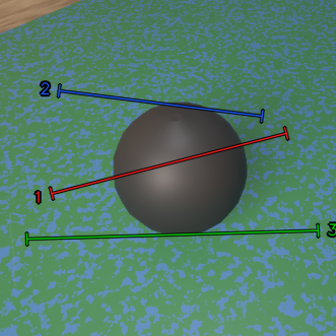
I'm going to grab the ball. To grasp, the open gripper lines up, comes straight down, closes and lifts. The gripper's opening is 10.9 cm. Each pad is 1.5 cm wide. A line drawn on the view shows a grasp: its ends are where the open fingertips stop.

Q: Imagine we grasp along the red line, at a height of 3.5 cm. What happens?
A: It's held firmly, and lifts cleanly.
